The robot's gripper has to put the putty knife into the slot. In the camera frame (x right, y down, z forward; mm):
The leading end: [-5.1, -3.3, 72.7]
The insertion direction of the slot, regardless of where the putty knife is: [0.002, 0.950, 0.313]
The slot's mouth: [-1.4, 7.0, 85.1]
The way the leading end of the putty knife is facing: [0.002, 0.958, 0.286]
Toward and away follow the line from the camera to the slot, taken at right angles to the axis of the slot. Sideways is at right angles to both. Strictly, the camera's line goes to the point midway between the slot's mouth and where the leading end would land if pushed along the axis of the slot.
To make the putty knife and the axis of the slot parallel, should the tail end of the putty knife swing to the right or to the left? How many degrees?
0 deg

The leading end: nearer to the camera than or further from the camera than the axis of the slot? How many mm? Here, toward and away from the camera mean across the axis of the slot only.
Nearer, 8 mm

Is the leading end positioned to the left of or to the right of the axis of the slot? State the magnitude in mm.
Left, 4 mm

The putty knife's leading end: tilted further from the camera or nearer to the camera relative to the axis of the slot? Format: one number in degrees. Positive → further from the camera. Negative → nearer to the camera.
-2
